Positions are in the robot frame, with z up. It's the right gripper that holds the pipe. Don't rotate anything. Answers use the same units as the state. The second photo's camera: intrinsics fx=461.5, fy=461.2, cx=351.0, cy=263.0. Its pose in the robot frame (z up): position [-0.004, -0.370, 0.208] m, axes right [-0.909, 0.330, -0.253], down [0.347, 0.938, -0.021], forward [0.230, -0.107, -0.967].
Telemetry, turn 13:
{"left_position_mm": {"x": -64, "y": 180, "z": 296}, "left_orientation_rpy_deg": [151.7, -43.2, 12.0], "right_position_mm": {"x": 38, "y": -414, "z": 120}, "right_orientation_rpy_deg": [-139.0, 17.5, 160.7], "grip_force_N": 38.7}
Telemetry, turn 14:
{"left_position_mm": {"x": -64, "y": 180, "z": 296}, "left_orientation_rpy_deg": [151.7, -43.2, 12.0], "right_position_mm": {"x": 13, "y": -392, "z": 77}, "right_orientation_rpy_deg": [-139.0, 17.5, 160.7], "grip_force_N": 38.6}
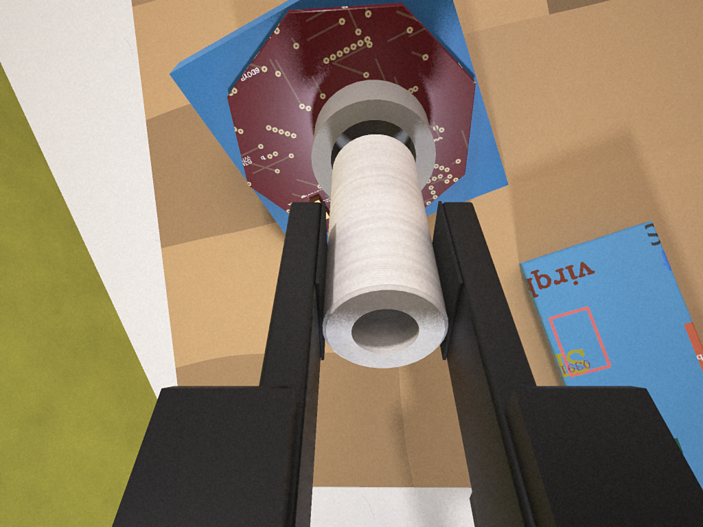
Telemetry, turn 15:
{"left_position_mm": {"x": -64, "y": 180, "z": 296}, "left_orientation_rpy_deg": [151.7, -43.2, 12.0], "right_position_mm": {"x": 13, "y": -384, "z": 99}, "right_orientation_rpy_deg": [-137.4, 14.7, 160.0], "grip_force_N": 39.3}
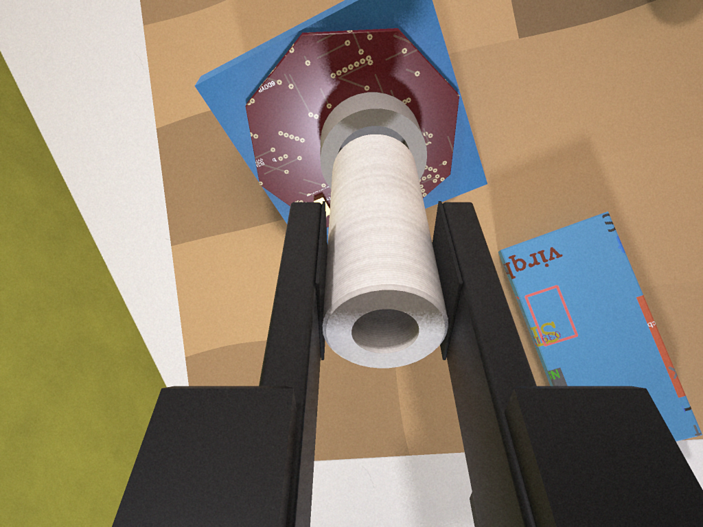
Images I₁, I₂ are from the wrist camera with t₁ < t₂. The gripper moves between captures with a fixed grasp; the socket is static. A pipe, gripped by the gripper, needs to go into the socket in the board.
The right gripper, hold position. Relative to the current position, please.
{"x": 0, "y": 0, "z": 0}

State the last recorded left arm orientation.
[151.7, -43.2, 12.0]
